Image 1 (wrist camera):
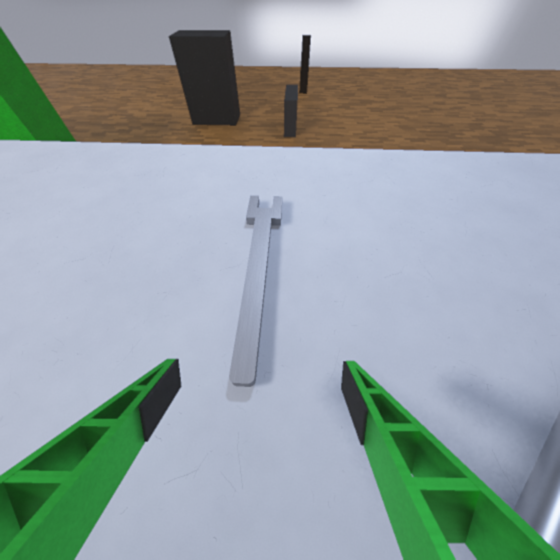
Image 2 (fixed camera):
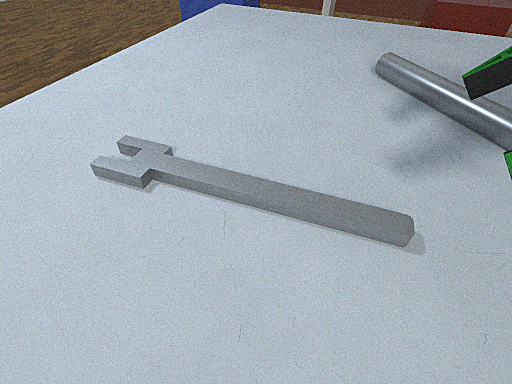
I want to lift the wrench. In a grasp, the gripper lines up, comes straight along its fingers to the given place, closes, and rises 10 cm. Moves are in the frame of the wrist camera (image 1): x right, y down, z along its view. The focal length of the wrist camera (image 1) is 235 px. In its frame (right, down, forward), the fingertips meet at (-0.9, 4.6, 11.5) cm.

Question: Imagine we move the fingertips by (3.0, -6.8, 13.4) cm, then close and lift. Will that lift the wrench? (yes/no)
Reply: no

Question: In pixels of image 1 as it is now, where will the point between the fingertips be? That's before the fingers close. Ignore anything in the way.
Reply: (299, 259)

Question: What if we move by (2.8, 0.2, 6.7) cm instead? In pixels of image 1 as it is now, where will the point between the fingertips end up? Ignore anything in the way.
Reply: (304, 341)

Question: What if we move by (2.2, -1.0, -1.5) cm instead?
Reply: (310, 364)

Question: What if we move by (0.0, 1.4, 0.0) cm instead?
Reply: (260, 401)

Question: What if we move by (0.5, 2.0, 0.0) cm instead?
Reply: (271, 414)
